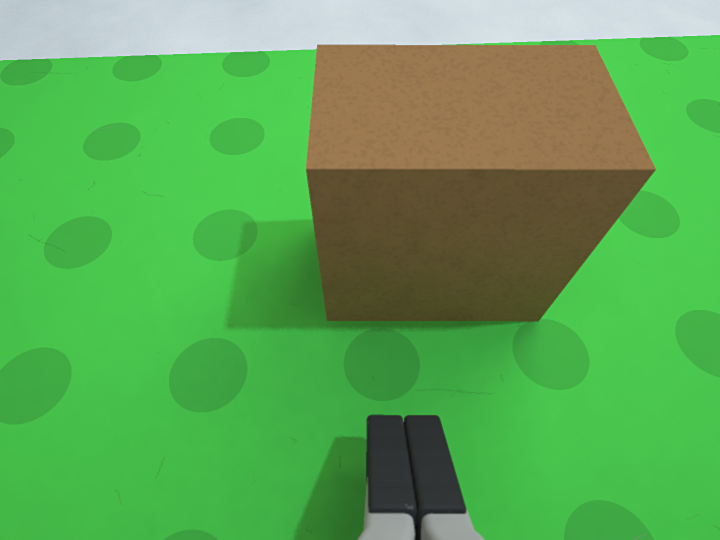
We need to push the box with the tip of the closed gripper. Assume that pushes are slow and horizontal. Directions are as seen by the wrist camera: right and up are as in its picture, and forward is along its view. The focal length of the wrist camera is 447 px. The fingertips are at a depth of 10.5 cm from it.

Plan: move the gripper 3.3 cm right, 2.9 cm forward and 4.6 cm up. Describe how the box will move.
It slides, and turns counterclockwise by about 30° (seen from above).

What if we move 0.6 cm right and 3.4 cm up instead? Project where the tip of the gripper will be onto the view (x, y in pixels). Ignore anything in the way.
(425, 297)
